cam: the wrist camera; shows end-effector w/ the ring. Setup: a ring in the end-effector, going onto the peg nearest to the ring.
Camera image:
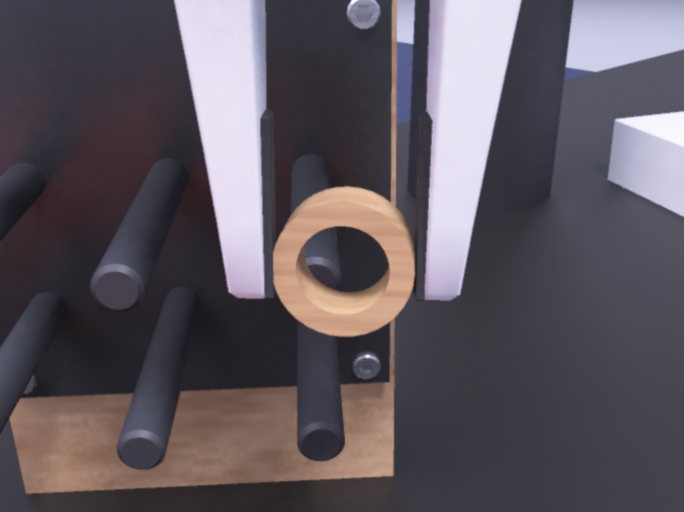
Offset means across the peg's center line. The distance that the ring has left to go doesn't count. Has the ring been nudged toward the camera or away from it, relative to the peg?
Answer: Toward it

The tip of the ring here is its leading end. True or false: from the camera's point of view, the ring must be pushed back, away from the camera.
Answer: True

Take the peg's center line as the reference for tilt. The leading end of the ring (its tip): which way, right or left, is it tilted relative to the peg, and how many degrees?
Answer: Right, 7.6°

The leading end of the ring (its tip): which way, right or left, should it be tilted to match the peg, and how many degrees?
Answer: Left, 7.6°

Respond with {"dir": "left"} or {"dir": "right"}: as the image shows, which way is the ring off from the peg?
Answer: {"dir": "right"}

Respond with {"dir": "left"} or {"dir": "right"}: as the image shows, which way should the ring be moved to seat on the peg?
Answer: {"dir": "left"}

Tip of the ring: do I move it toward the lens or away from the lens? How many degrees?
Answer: Toward the lens, 4.8°

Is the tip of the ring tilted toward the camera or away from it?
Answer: away

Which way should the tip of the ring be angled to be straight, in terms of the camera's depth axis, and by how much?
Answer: Toward the camera, 4.8°
